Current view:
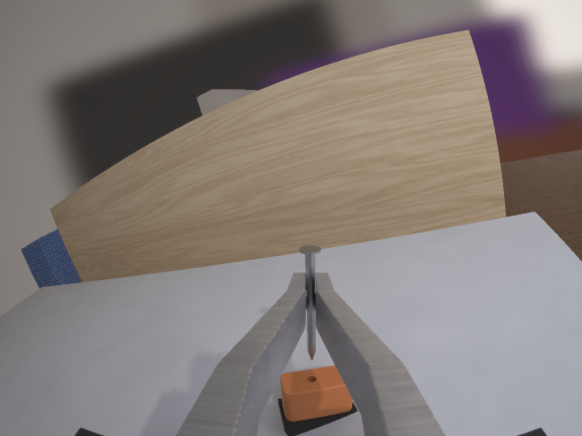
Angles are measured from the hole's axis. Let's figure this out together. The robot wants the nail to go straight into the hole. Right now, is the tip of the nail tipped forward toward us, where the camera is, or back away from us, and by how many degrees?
Back away from us, 2.2 degrees.
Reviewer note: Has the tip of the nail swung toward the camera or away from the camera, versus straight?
The tip has swung 2.2° away from the camera.
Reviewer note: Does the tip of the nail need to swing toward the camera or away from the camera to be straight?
The tip needs to swing 2.2° toward the camera.
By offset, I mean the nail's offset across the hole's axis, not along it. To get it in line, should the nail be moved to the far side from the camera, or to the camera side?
To the camera side, 2.7 mm.
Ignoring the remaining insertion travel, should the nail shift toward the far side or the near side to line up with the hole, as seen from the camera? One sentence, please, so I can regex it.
It should shift toward the near side.
